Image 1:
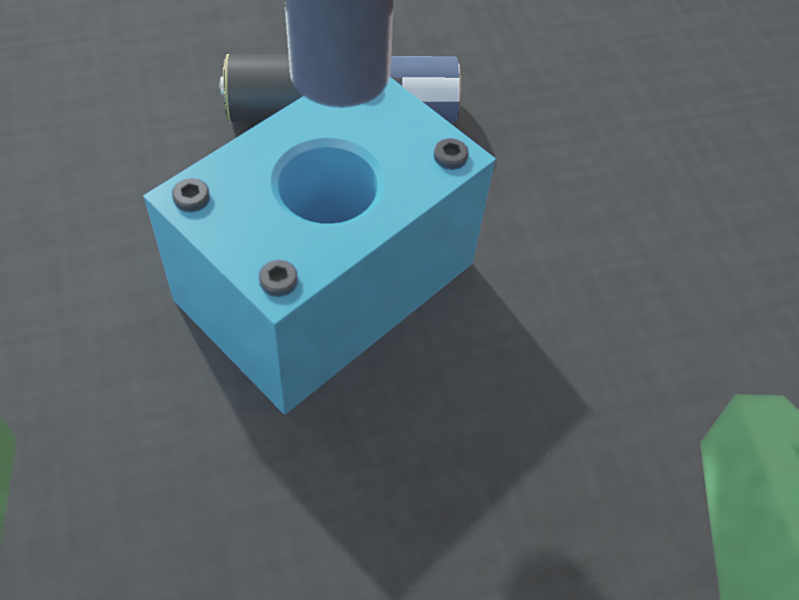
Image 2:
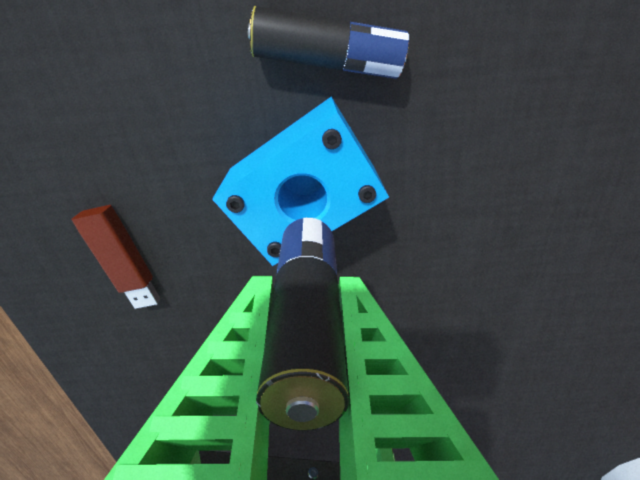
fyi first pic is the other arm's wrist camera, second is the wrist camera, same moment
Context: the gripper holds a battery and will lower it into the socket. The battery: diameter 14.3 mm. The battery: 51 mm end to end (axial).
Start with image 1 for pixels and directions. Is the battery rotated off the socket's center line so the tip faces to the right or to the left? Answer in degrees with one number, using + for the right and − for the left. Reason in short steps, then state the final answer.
Tip at (340, 73)
10 mm back along its center line: (339, 17)
If it were straight, that would be at (340, 17)
The difference has a component of 1.1 px to the left
At about 7.46 px/mm, that's 1.1 / 7.46 = 0.1 mm
Its tail end leans asin(0.1 / 10) = 1° that way, so its tip points to the right
Answer: 1
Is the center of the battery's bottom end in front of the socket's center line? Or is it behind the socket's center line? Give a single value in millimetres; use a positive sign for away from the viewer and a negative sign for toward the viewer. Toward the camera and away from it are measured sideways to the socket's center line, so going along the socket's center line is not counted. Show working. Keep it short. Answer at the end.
Image 1: tip at (340, 73), socket at (327, 180)
Image 2: tip at (308, 240), socket at (302, 200)
Let g be the gap along the axis, d the offset away from image 1's camera, and s the offset to the right in image 1
s ≈ 2.1 mm
In image 1 it looks 15.1 mm out along the axis: 0.65 g + 0.76 d - 0.01 s = 15.1
In image 2 it looks 10.9 mm out along the axis: 0.41 g - 0.91 d + 0.07 s = 10.9
Solving: g = 24.3 mm, d = -0.9 mm
Answer: -0.9
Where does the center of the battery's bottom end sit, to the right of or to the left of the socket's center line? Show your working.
Tip at (340, 73), socket at (327, 180)
Gap along the axis ≈ 24.5 mm
Pushed straight in, it lands at (340, 184)
Its miss has a component of 12.3 px to the right
Scale that way ≈ 6.01 px/mm
Offset = 12.3 / 6.01 = 2.0 mm
Answer: Right
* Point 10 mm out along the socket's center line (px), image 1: (327, 138)
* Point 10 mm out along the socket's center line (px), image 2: (302, 213)
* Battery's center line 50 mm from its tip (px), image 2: (302, 405)
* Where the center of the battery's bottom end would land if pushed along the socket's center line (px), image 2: (308, 203)
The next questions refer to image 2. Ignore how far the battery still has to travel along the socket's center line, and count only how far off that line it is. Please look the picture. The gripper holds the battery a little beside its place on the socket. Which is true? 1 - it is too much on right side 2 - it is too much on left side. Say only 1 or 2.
1
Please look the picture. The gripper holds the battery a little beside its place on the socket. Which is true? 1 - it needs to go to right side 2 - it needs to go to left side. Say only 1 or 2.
2
